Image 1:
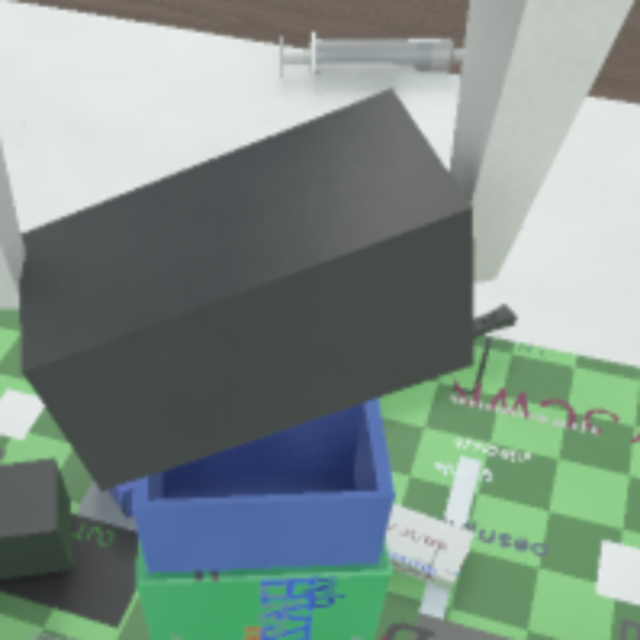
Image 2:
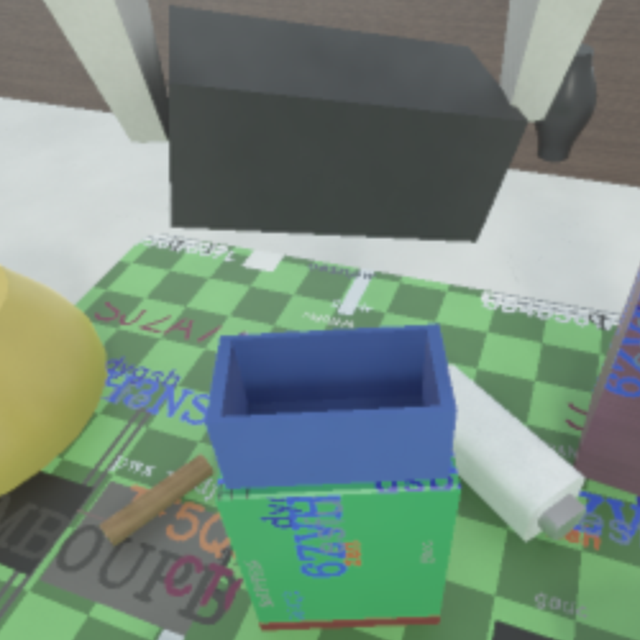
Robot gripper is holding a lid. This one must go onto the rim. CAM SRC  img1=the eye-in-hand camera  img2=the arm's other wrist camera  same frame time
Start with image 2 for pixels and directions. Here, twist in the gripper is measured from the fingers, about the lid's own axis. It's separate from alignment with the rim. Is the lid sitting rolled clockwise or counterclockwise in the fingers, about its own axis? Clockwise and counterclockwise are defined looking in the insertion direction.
Counterclockwise
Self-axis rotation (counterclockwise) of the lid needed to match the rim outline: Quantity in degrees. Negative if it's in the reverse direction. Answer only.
-9
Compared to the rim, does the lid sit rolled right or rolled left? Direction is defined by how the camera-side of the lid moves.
Right
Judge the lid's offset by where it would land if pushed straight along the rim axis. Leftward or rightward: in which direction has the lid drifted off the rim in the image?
Rightward
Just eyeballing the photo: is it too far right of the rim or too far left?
It's too far right.
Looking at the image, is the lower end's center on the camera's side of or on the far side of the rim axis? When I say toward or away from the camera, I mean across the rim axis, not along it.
Far side
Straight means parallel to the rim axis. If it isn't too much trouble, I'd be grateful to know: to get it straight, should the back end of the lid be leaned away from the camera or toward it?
Away
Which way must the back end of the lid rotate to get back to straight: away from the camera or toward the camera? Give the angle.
Away from the camera, 2°
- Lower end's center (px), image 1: (261,363)
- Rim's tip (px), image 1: (260,449)
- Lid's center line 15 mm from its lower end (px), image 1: (230,267)
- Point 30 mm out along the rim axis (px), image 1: (259,309)
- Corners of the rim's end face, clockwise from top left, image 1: (136,407), (378,396), (395,496), (131,507)
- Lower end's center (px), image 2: (319,189)
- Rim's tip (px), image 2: (329,370)
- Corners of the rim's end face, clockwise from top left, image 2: (219,335), (439,323), (457,411), (204,423)
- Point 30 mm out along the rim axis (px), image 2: (317,236)
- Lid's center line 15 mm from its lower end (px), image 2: (336,101)
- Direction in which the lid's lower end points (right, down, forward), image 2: [-0.18, 0.68, 0.71]
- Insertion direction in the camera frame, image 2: [0.06, 0.71, 0.71]
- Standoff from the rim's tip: 31.1 mm
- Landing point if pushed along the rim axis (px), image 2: (330,327)
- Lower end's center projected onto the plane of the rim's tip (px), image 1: (261,505)
